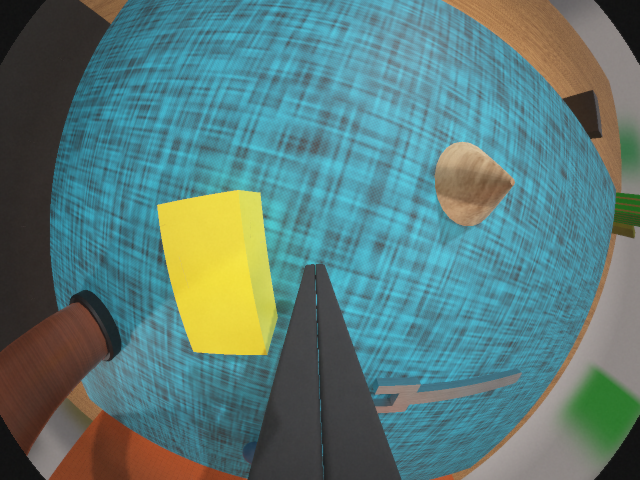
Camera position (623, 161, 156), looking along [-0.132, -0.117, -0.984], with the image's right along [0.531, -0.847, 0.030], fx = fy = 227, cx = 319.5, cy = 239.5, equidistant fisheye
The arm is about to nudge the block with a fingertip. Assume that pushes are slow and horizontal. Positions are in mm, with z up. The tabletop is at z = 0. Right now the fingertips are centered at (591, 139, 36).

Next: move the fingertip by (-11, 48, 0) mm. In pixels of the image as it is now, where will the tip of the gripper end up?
(231, 242)

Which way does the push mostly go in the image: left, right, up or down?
left

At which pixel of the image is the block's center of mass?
(223, 271)

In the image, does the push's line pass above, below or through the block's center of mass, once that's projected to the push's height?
Above it

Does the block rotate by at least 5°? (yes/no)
yes

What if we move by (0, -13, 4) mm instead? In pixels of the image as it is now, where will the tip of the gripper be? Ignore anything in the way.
(335, 284)

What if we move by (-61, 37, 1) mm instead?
(215, 318)
